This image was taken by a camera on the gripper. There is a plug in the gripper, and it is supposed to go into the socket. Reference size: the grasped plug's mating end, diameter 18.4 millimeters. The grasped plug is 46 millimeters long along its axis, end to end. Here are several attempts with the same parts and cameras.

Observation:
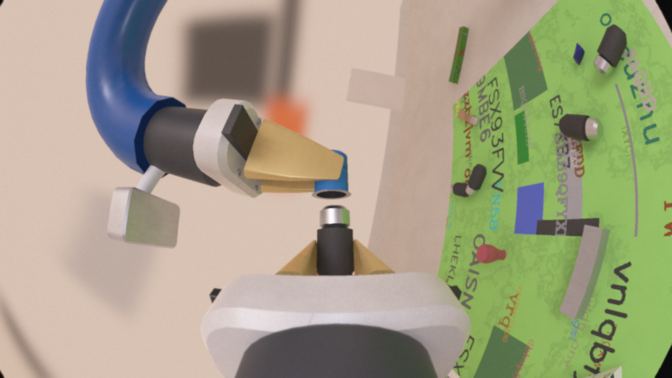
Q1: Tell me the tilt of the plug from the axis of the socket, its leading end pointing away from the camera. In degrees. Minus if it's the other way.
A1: +2
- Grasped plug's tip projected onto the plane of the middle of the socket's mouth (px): (334, 194)
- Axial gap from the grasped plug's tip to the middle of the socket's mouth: 8.1 mm

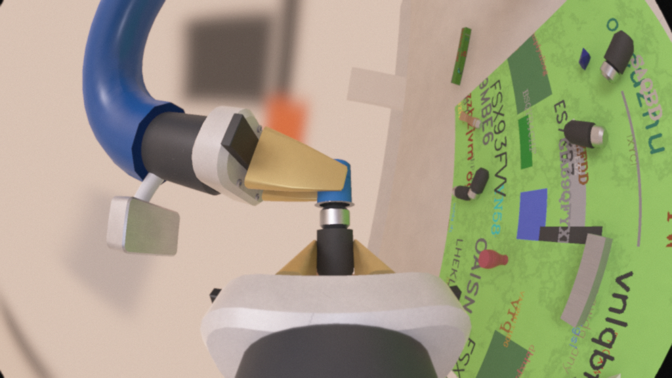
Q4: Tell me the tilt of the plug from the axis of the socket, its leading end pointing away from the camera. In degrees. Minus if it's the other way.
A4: 0
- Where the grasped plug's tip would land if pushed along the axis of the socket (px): (334, 205)
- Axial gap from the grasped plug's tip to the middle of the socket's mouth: 1.3 mm

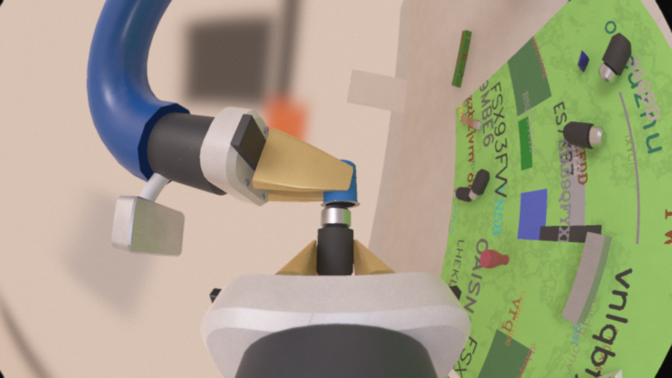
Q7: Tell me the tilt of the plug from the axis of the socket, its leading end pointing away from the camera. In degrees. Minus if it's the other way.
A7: +3
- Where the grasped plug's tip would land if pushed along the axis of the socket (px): (336, 204)
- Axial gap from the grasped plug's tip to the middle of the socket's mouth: 1.9 mm
